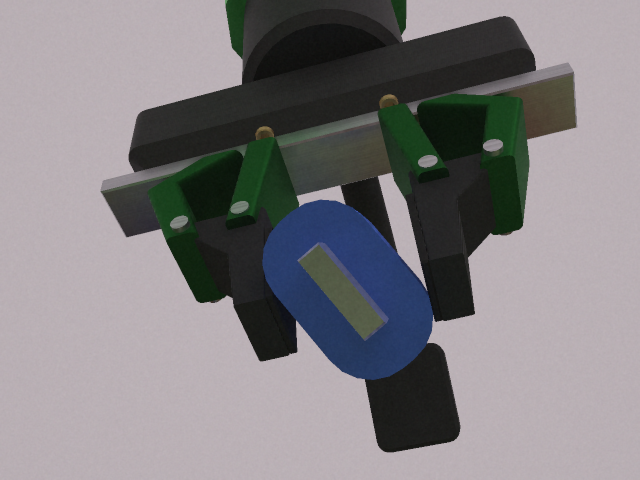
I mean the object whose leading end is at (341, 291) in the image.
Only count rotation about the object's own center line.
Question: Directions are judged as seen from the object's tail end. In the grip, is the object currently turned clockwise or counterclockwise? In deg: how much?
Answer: 27.3° clockwise
